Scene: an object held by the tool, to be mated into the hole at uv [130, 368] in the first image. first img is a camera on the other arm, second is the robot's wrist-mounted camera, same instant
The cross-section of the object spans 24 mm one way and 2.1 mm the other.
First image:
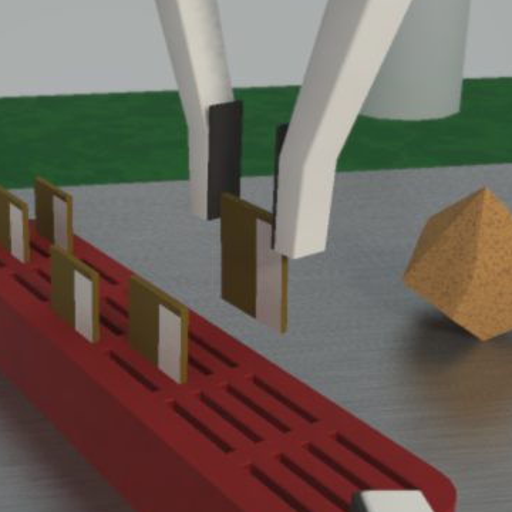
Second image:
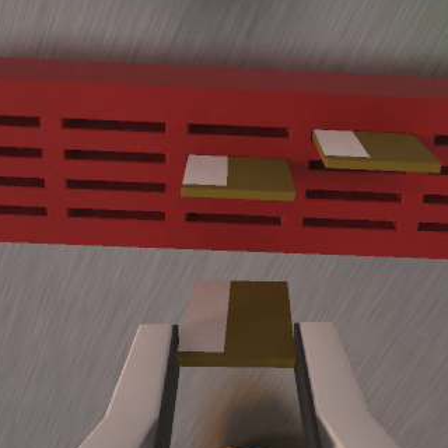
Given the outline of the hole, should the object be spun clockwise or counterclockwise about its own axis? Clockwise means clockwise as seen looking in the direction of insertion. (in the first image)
Clockwise
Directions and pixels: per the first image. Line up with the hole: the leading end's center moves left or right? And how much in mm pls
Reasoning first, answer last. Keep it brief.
Leading end at (253, 315), hole at (130, 368)
Gap along the axis ≈ 4.1 mm
Pushed straight in, it lands at (252, 329)
Its miss has a component of 121.1 px right
Scale that way ≈ 3.87 px/mm
Offset = 121.1 / 3.87 = 31.3 mm
Answer: Left, 31.3 mm
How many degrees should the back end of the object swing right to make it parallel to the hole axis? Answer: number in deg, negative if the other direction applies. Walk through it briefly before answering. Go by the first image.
Leading end at (253, 315)
30 mm back along its center line: (253, 213)
If it were straight, that would be at (257, 209)
The difference has a component of 4.7 px left
At about 3.92 px/mm, that's 4.7 / 3.92 = 1.2 mm
Its back end leans asin(1.2 / 30) = 2° that way, so its leading end points right
Answer: +2
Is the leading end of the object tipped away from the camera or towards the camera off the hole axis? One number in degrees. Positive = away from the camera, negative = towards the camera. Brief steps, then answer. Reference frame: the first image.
Leading end at (253, 315)
30 mm back along its center line: (253, 213)
If it were straight, that would be at (257, 209)
The difference has a component of 3.4 px towards the camera
At about 1.3 px/mm, that's 3.4 / 1.3 = 2.6 mm
Its back end leans asin(2.6 / 30) = 5° that way, so its leading end points away from the camera
Answer: +5
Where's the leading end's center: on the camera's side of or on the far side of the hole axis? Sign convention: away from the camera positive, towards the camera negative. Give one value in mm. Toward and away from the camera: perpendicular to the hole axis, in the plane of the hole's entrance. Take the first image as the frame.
+24.6
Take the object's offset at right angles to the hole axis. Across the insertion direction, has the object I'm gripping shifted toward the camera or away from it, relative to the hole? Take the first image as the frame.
It has shifted away from the camera.
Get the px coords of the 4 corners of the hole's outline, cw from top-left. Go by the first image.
(102, 350), (110, 348), (160, 388), (152, 391)
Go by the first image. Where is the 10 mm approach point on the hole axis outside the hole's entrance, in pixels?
(130, 332)
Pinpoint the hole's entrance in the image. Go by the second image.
(239, 131)
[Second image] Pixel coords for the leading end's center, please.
(240, 284)
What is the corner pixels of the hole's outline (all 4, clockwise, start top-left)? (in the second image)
(188, 124), (290, 128), (289, 138), (188, 134)
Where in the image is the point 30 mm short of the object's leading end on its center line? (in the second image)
(236, 357)
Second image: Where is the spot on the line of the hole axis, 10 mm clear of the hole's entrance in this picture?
(239, 145)
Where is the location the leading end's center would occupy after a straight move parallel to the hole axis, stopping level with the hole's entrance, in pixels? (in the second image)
(240, 275)
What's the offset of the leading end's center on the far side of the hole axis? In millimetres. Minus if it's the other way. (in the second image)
+39.8
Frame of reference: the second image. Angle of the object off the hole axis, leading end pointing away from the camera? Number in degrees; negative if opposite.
+5
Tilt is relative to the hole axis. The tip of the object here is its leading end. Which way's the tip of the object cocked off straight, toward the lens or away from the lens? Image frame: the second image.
Away
